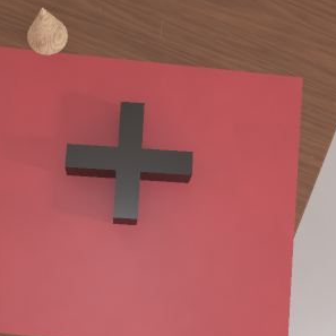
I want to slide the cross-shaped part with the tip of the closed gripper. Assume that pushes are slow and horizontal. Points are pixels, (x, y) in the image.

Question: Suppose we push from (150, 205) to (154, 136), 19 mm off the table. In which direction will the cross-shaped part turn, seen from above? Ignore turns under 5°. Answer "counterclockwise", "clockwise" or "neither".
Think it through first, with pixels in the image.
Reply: In the image, it goes mostly up.
The center of mass is at (128, 163).
The push's line passes right of the center of mass.
Pushing up, right of the center of mass, turns it counterclockwise.
Answer: counterclockwise
